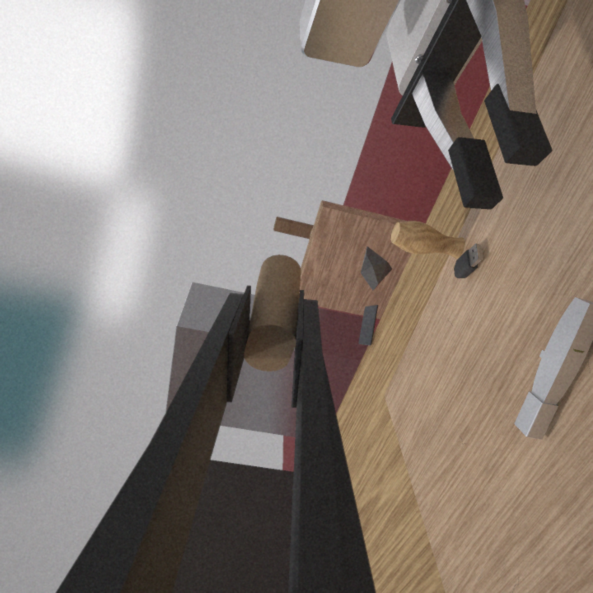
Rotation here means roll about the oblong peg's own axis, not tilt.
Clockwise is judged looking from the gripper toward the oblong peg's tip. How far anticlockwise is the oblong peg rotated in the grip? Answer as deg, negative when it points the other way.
-11
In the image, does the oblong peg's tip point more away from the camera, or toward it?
Away
